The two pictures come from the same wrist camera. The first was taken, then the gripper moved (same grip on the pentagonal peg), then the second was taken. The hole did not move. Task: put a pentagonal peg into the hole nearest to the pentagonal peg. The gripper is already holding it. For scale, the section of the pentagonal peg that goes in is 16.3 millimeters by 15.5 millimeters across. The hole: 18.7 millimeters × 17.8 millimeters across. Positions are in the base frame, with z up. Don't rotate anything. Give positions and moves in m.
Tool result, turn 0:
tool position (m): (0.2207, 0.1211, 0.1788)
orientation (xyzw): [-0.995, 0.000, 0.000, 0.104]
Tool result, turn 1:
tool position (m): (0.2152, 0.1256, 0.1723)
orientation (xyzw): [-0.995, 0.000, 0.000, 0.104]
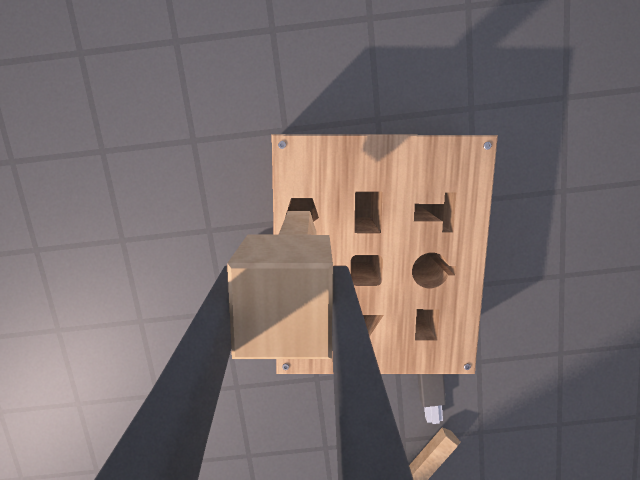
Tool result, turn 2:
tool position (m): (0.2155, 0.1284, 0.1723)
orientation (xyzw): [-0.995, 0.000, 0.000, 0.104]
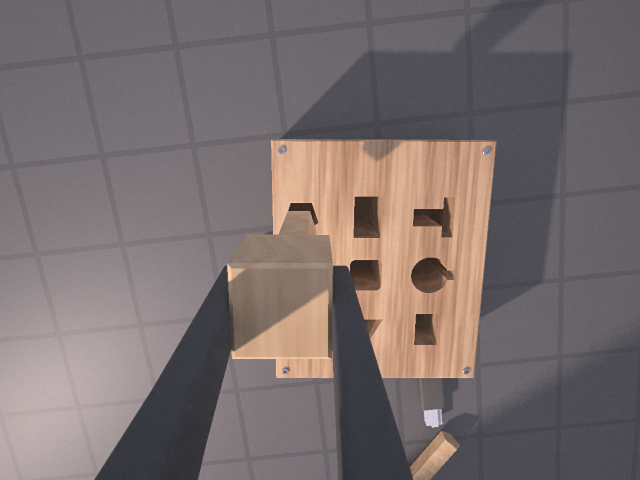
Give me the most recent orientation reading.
[-0.995, 0.000, 0.000, 0.104]
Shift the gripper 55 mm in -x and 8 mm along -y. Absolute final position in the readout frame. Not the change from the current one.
(0.1605, 0.1204, 0.1723)
